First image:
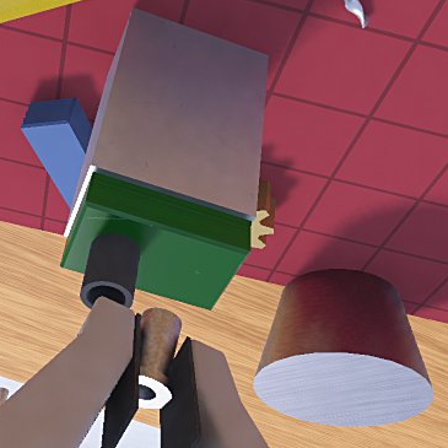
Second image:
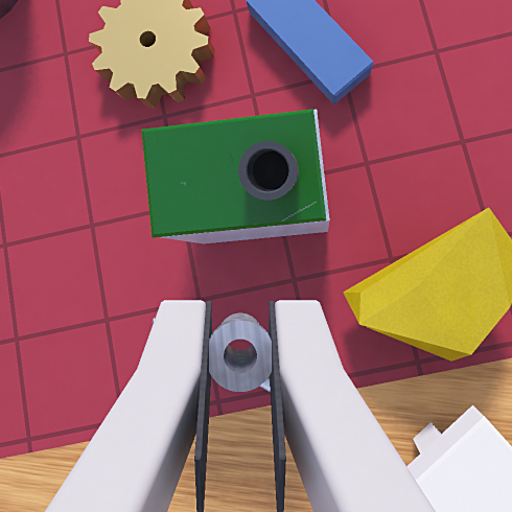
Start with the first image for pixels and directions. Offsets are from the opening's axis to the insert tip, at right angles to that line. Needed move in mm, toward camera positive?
-29.9 mm
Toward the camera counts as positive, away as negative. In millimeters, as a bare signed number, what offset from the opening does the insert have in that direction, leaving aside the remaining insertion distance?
29.9
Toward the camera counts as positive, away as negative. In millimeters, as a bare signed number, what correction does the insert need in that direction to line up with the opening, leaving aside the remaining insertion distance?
-29.9
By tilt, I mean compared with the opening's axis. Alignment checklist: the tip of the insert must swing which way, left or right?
left
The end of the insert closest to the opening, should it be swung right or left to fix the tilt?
It should be swung left.
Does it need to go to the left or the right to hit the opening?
left
